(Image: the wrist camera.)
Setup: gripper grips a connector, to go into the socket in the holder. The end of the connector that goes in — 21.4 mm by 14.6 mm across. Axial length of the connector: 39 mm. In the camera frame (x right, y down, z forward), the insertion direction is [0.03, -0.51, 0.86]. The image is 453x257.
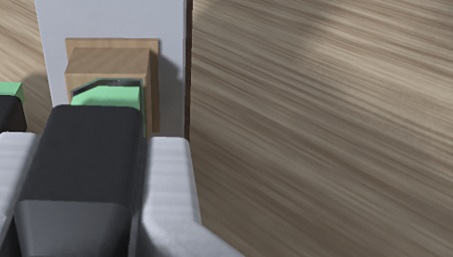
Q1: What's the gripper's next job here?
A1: It's lined up and straight, so push it straight in.
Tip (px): (108, 122)
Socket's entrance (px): (109, 118)
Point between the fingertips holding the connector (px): (97, 173)
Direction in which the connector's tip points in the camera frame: [0.03, -0.52, 0.85]
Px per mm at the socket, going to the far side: 3.3
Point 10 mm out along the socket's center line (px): (102, 150)
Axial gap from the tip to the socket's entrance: 1 mm
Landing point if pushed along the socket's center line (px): (109, 118)
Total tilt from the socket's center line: 0.9°
